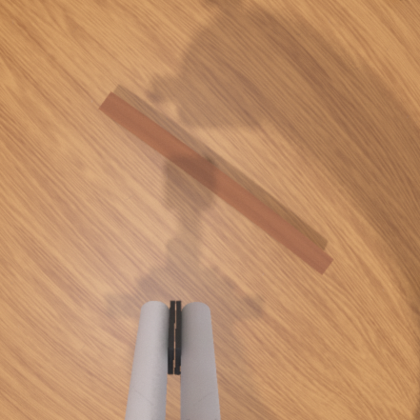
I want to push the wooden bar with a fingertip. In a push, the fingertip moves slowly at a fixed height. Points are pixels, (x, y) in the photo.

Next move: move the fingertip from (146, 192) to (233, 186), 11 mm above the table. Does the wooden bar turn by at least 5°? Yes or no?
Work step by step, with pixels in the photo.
In the photo, it goes mostly right.
The center of mass is at (222, 185).
The push's line passes through the center of mass.
Pushing right, through the center of mass, slides it with almost no turn.
Answer: No
